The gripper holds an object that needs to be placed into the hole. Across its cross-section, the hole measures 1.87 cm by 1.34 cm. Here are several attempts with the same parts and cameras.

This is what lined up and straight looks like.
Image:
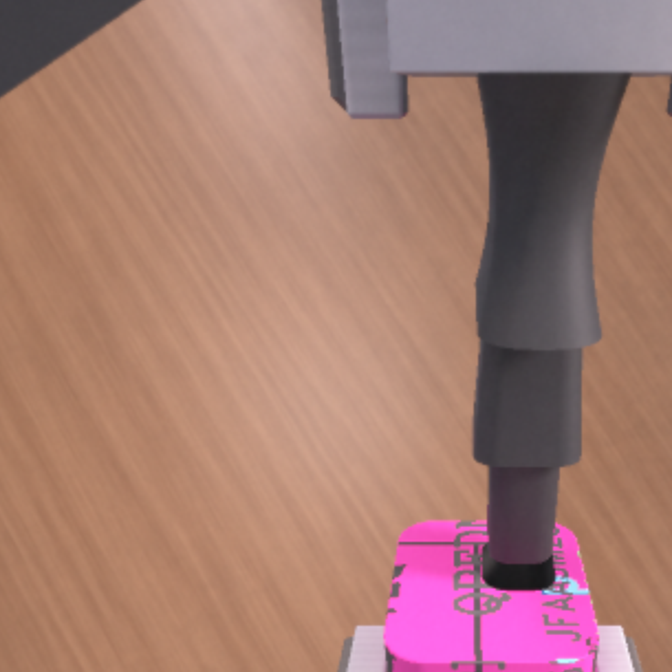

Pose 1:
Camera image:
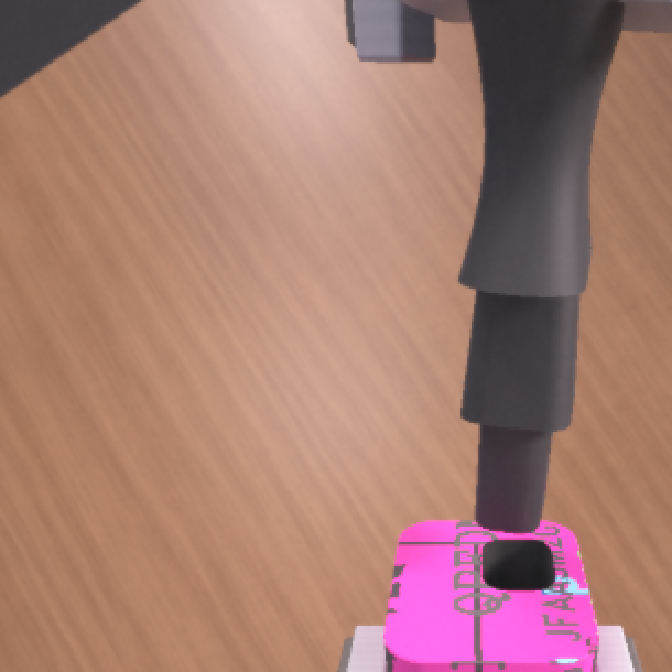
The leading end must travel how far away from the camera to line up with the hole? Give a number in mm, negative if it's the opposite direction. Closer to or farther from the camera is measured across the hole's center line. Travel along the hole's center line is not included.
-0.6
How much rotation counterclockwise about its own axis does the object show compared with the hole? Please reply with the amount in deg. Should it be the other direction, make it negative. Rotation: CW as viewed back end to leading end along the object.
-9
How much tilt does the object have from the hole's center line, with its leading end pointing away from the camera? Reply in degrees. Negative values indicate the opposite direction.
0
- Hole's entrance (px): (517, 563)

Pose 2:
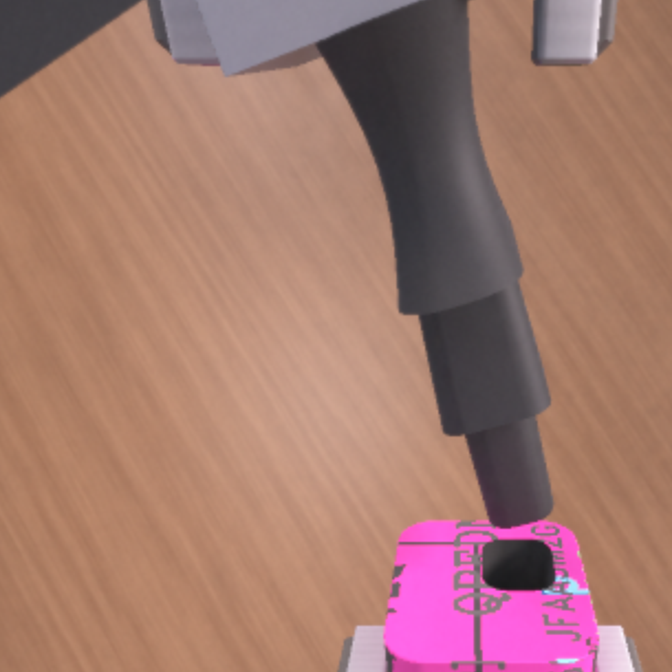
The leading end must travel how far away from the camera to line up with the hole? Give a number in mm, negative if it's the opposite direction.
-0.9
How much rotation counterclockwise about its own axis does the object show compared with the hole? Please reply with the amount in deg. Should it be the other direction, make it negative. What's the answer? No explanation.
0
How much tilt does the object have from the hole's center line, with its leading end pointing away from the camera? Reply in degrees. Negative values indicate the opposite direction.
3
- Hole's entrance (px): (517, 563)

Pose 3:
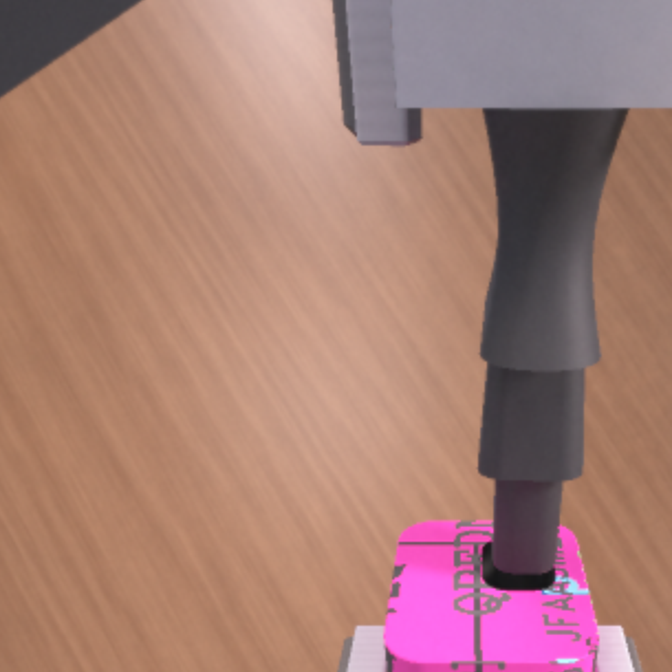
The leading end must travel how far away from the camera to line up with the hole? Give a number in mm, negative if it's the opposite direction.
-1.4
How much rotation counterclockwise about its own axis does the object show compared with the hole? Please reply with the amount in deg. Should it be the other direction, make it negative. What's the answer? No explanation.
-2
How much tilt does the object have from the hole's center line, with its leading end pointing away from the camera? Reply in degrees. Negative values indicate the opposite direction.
0
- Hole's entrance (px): (517, 563)

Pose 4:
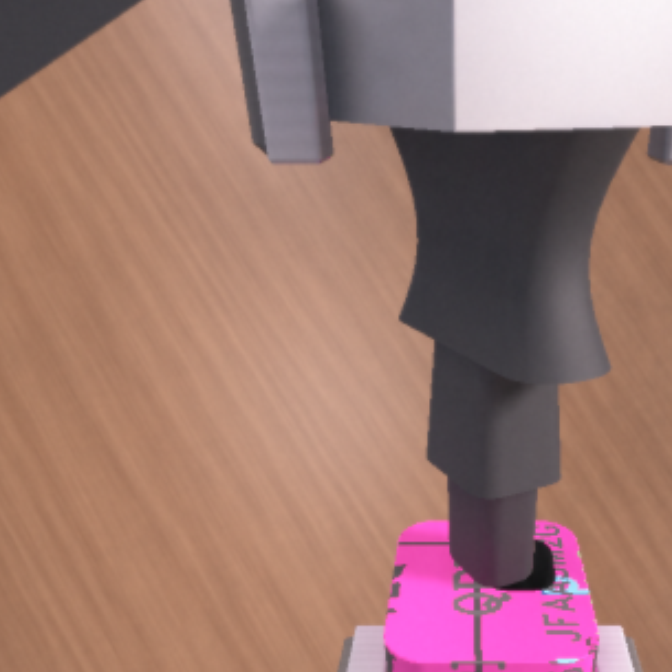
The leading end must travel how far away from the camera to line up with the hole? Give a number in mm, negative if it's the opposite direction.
0.5
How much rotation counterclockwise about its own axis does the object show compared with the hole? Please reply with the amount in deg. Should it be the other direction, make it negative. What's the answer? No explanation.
29
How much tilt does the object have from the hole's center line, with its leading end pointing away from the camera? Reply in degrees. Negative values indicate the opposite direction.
0
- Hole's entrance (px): (517, 563)

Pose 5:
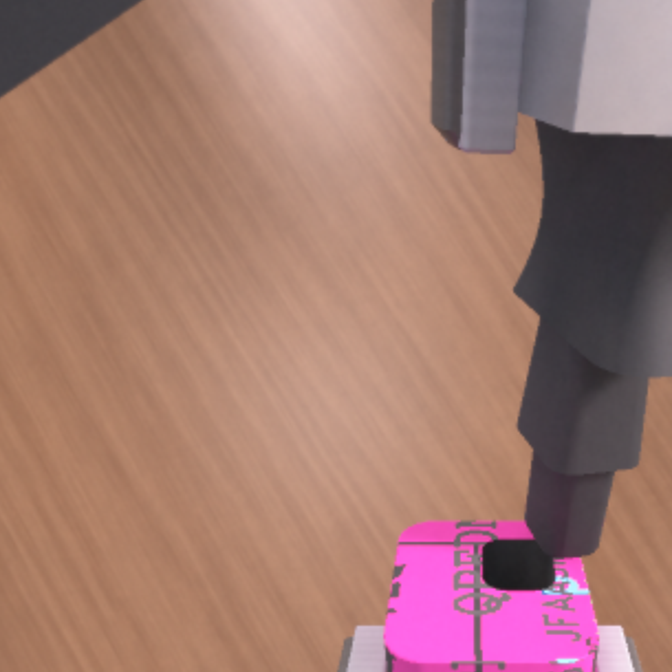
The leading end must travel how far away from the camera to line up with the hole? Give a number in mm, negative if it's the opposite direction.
-9.8
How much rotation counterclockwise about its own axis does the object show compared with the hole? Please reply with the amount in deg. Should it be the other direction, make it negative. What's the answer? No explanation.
17
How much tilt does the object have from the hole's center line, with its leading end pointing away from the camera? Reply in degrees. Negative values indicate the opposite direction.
3
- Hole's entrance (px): (517, 563)

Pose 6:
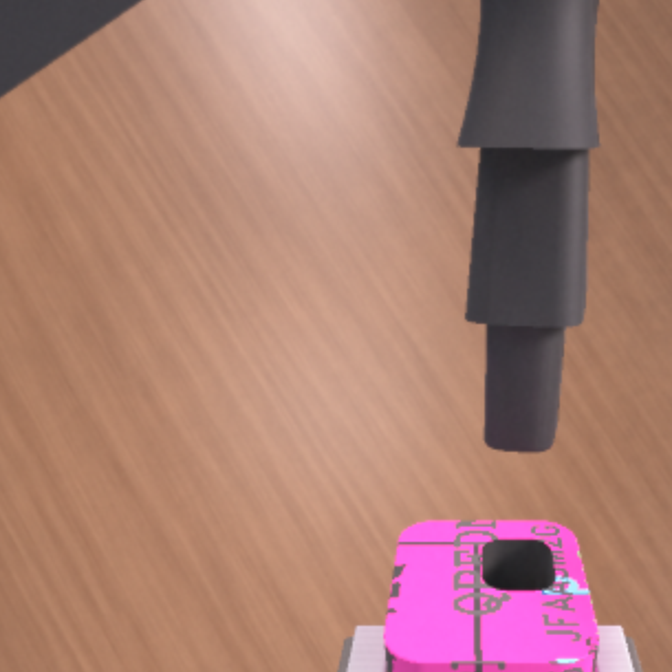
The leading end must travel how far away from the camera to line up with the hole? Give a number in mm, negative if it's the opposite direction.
-2.9
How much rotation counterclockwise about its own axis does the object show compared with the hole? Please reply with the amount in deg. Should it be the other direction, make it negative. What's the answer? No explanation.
-10
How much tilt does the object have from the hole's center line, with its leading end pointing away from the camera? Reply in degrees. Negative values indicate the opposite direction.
-3
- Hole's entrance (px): (517, 563)

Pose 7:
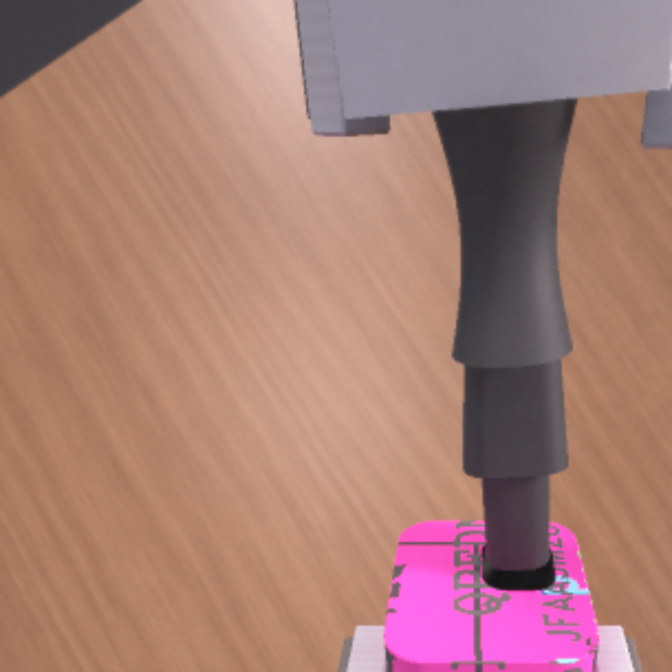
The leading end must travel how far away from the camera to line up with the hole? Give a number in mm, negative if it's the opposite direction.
-1.7
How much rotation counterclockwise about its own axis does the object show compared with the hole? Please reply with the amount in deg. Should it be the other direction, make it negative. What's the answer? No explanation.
-2
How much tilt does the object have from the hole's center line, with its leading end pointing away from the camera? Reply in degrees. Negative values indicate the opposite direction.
0
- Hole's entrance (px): (517, 563)
